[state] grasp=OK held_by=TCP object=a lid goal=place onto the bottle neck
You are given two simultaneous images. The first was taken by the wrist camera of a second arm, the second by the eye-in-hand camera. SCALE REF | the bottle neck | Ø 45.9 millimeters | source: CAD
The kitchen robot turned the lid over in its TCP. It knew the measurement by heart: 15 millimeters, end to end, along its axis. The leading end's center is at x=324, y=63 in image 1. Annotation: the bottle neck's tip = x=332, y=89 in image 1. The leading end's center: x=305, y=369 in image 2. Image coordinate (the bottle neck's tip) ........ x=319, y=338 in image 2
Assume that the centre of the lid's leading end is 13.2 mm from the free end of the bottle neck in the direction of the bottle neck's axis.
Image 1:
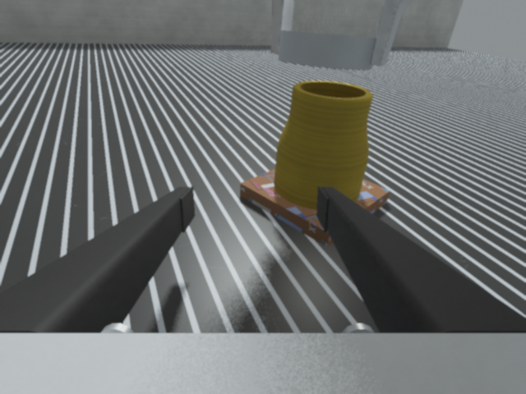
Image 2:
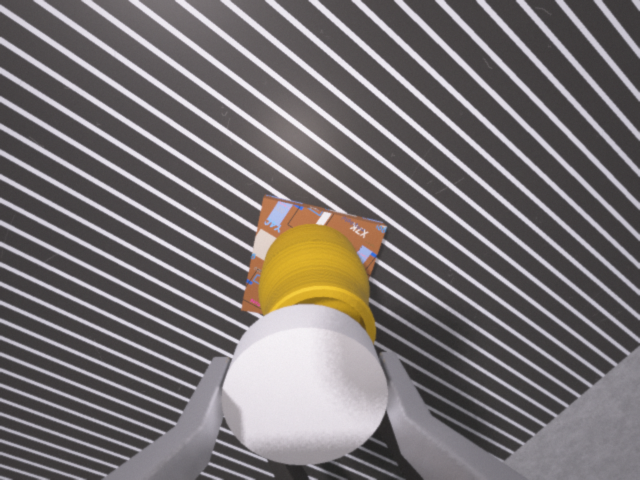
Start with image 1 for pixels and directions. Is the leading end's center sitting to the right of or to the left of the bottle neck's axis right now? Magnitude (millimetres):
6.7 mm left
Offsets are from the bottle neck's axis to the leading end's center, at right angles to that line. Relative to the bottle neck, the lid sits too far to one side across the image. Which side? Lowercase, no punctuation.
left
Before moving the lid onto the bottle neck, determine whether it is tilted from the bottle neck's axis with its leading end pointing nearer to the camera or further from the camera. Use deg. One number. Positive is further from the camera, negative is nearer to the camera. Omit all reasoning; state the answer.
-4.3
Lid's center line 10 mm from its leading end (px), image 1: x=327, y=44
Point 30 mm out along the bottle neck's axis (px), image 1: x=342, y=30
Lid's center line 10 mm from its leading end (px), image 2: x=305, y=390
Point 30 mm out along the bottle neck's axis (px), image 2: x=327, y=401
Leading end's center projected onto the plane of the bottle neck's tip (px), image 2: x=304, y=344
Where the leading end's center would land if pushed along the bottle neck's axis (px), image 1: x=320, y=88
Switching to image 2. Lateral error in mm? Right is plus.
-6.3 mm
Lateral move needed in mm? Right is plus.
6.3 mm
